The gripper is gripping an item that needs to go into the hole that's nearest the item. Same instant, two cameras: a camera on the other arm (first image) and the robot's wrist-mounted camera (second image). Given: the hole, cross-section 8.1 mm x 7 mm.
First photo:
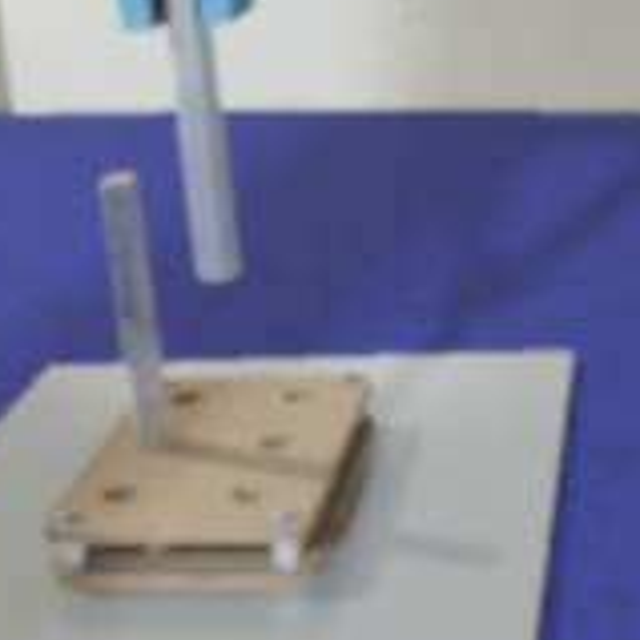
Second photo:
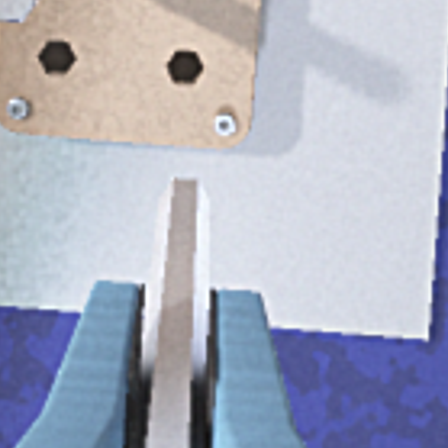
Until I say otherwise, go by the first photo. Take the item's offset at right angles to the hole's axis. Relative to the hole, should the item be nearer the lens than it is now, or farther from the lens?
Farther
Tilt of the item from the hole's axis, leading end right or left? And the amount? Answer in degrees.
0 degrees
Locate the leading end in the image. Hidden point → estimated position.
[219, 275]
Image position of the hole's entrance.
[249, 492]
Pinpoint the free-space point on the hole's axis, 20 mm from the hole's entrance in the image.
[236, 394]
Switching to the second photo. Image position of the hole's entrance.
[185, 67]
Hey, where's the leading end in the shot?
[184, 199]
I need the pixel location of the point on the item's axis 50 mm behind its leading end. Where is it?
[170, 402]
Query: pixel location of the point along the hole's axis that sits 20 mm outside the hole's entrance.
[182, 100]
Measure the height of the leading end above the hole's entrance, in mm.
44.9 mm
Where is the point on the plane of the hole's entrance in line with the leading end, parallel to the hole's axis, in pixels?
[190, 102]
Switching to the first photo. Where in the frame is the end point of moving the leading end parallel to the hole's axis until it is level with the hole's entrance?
[248, 508]
